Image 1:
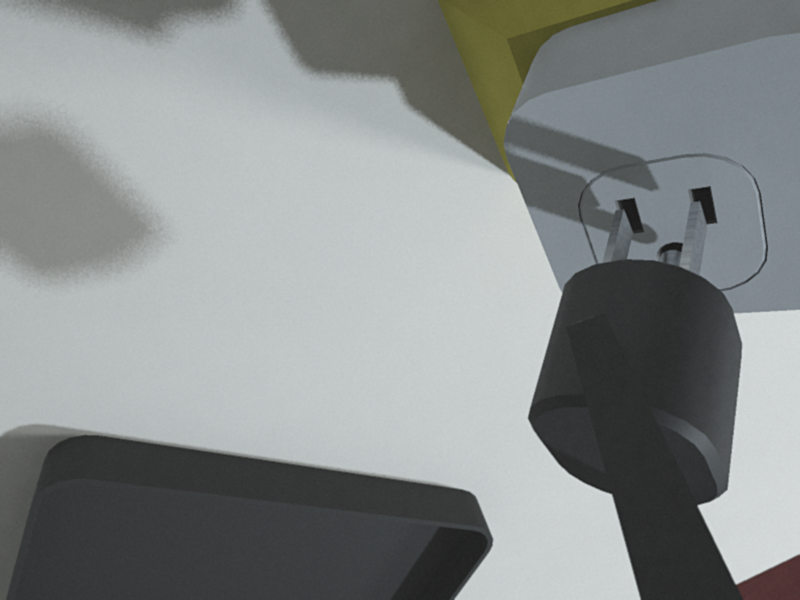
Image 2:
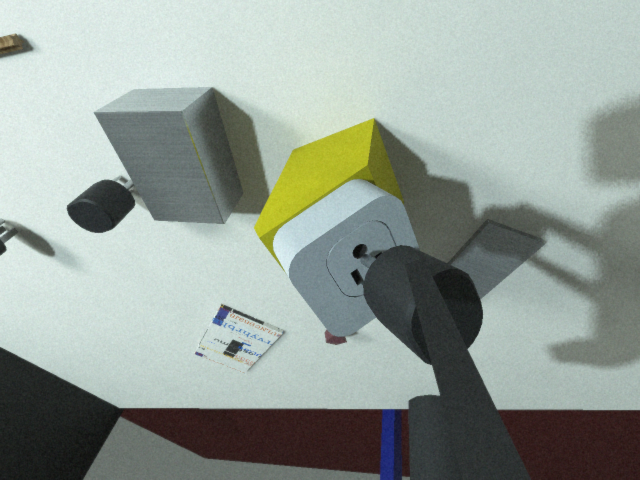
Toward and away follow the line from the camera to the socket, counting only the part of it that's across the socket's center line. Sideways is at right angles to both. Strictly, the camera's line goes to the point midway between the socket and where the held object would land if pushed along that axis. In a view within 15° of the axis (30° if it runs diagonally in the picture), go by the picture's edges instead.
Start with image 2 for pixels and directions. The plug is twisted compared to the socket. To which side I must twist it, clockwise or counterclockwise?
Clockwise
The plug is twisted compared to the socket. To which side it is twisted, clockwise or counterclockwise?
Counterclockwise
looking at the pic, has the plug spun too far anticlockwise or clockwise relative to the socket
anticlockwise
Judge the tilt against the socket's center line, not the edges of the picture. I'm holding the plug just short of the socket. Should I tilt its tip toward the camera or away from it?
Toward the camera.
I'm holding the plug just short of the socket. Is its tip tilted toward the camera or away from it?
Away from the camera.
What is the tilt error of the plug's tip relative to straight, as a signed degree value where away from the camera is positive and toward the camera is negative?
+5.7°
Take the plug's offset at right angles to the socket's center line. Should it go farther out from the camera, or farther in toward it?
Farther in toward the camera, 2.3 mm.
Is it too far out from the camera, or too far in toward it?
Too far out from the camera, 2.3 mm.
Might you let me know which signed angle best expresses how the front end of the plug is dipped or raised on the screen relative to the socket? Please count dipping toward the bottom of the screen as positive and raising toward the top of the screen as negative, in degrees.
+6.7°
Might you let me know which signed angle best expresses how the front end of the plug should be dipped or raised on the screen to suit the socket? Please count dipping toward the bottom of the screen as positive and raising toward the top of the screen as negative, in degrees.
-6.7°
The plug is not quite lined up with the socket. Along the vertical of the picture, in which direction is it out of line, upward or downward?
Downward
